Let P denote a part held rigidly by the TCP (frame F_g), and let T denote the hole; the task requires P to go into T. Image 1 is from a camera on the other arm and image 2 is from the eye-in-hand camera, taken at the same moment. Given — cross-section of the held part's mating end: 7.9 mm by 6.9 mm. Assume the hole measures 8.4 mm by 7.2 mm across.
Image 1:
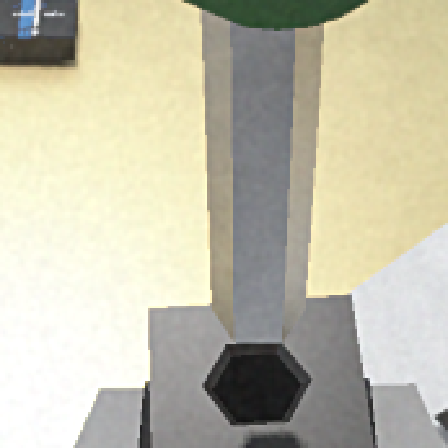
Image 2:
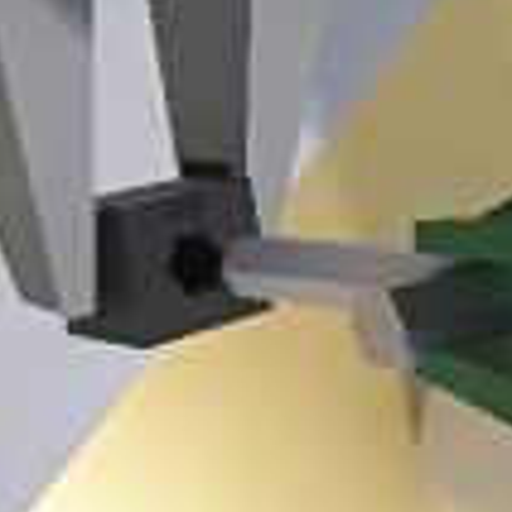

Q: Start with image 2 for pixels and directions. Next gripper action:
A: Turn the part 5° counterclockwise, as seen from its rear end. Then guide it straight in.
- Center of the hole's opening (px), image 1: [257, 382]
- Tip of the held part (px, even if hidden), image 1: [258, 312]
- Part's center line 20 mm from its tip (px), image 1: [261, 150]
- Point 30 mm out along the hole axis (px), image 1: [257, 167]
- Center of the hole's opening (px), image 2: [199, 261]
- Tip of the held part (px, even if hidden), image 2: [246, 265]
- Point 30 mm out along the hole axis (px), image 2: [335, 271]
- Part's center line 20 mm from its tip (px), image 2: [341, 275]
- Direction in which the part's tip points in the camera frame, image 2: [-0.61, 0.00, 0.79]
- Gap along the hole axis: 11.5 mm
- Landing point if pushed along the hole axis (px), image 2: [199, 261]
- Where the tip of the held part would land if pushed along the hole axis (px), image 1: [257, 382]
